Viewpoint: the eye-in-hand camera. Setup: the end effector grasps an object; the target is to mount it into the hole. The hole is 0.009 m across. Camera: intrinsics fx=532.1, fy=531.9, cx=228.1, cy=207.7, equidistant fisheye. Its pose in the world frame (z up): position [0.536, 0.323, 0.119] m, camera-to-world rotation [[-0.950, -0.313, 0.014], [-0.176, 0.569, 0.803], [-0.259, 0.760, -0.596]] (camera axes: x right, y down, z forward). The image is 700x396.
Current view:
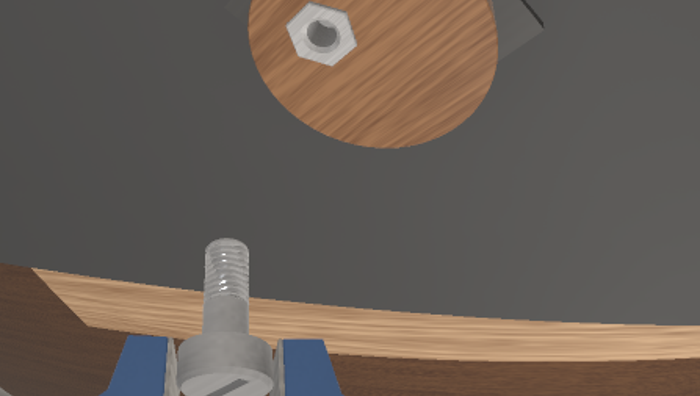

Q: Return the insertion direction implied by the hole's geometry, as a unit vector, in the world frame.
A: [-0.09, 0.04, -1.00]
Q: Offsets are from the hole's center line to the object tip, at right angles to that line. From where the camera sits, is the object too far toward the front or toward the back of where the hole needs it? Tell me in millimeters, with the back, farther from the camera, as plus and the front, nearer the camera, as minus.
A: +0.9 mm
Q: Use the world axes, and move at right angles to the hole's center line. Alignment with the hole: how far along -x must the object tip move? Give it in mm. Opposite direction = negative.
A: -0.5
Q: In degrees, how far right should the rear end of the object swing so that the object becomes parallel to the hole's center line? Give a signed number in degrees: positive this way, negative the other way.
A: -18
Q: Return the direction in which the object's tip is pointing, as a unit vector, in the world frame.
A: [0.23, 0.10, -0.97]
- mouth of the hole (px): x=320, y=36
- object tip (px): x=227, y=250
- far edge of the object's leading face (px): x=222, y=262
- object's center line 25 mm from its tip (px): x=224, y=377
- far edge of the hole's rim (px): x=315, y=47
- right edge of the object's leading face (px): x=247, y=253
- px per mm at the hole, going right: 3.5
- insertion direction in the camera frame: [0.34, -0.71, 0.62]
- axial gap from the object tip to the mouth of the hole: 80.2 mm
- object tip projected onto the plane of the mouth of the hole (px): x=321, y=39
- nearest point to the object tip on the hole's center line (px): x=225, y=246
